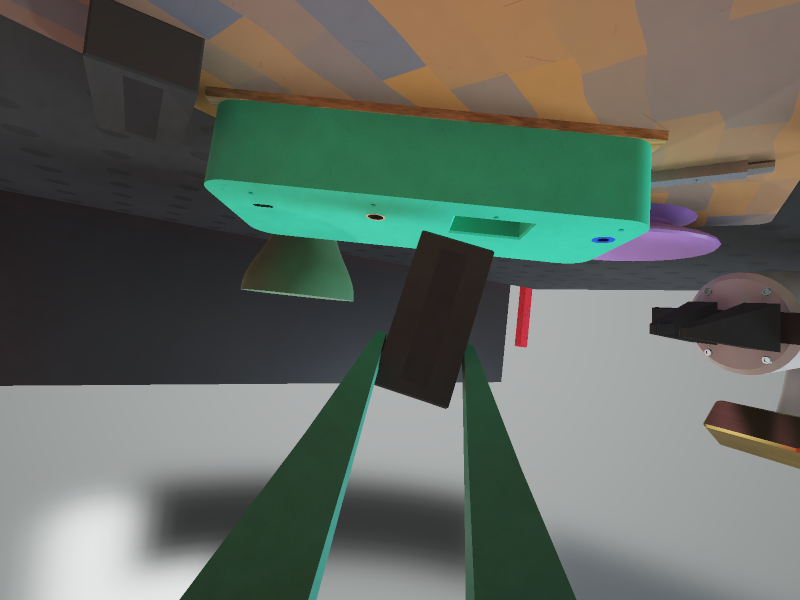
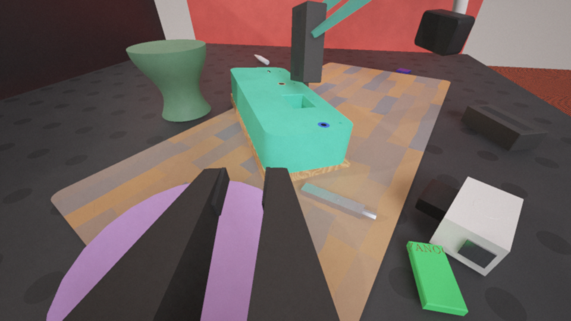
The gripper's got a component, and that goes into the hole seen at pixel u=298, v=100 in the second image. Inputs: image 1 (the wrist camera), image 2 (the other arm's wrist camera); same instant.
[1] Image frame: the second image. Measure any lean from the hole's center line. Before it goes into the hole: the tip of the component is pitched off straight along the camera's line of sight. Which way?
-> Toward the lens
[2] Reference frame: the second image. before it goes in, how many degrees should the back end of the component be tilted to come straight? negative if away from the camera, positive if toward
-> +11°
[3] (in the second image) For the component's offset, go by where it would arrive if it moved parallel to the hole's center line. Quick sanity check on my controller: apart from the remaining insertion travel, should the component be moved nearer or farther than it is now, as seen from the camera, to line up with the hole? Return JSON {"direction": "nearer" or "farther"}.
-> {"direction": "nearer"}
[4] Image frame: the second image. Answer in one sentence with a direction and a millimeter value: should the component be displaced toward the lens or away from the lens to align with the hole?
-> It should be displaced 18.0 mm toward the lens.
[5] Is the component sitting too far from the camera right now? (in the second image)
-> Yes
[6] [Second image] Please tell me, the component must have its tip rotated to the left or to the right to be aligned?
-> To the left.
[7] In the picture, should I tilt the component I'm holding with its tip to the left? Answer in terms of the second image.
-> Yes
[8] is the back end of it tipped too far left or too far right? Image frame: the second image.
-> left
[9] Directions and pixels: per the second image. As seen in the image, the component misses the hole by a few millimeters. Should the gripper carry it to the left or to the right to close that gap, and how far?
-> To the left, 3.7 mm
